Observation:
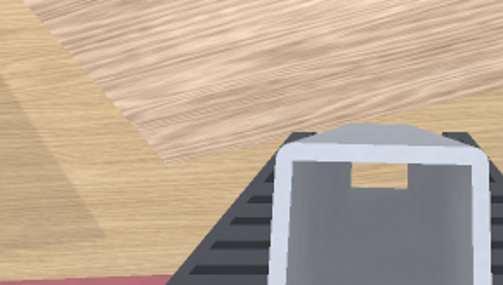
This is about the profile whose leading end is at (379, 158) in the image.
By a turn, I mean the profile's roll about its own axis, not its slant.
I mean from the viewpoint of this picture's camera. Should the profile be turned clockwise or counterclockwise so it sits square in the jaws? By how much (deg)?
1° counterclockwise
